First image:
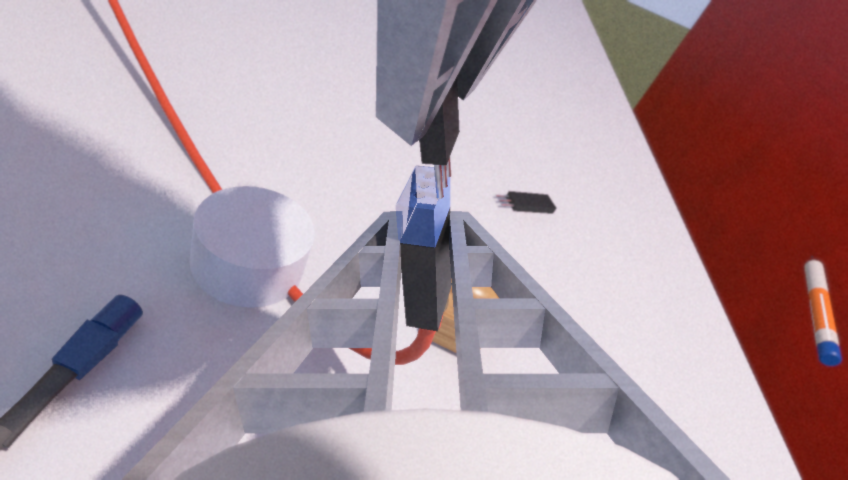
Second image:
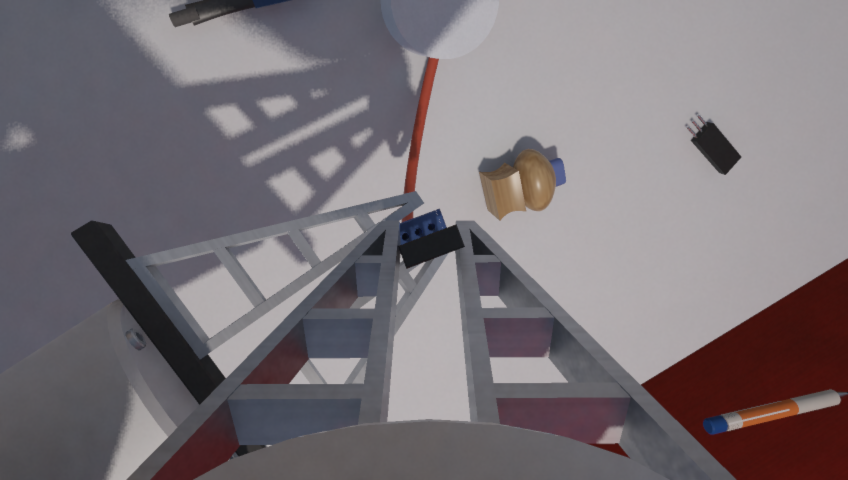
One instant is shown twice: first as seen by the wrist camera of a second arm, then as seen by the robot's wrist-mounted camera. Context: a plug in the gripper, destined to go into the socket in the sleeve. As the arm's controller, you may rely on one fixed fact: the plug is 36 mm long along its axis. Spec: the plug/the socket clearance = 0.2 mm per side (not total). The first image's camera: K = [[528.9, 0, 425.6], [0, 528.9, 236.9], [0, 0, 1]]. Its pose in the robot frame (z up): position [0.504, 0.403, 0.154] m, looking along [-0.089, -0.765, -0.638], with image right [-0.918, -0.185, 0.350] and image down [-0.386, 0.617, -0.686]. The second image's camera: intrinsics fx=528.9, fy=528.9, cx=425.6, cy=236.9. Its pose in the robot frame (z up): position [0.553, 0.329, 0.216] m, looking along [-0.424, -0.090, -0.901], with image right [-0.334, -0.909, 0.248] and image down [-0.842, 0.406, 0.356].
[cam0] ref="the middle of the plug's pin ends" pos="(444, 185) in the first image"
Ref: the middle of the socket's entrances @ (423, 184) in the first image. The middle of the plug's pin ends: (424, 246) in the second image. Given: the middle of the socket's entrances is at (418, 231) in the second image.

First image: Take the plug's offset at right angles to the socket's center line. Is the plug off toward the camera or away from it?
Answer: toward
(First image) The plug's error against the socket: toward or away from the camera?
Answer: Toward
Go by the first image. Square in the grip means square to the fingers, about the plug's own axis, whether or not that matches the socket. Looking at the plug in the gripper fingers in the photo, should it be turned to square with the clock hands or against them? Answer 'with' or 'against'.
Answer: with
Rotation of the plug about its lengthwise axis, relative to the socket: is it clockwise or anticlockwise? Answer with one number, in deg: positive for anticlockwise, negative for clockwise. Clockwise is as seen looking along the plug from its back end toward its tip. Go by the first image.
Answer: 0
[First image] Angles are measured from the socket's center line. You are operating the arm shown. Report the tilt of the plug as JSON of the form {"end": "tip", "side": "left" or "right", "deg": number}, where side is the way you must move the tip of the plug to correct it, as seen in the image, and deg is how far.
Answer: {"end": "tip", "side": "left", "deg": 3}
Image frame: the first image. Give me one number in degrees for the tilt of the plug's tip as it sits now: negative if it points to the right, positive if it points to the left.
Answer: -3°
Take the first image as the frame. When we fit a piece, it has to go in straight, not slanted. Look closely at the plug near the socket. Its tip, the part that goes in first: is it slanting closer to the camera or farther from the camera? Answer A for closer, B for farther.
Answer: B
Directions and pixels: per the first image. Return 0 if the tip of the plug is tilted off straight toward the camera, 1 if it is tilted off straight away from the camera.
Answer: 1
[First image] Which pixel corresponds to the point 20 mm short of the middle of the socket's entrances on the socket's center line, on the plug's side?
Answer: (419, 85)
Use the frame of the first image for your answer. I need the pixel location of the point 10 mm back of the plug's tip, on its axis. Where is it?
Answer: (440, 139)
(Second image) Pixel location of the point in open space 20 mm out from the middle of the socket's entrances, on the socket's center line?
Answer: (426, 230)
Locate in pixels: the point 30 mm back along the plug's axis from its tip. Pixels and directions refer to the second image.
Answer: (430, 246)
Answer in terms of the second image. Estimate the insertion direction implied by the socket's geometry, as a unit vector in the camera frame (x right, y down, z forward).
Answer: [-0.10, 0.00, 1.00]
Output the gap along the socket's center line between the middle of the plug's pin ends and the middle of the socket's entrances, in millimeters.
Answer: 0.3 mm
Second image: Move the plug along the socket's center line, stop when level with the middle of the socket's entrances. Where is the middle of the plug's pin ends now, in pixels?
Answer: (423, 246)
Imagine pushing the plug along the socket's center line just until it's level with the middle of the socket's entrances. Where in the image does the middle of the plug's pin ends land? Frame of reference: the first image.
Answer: (444, 187)
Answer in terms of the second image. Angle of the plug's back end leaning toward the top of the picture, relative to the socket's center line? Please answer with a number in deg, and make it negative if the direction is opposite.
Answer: +1
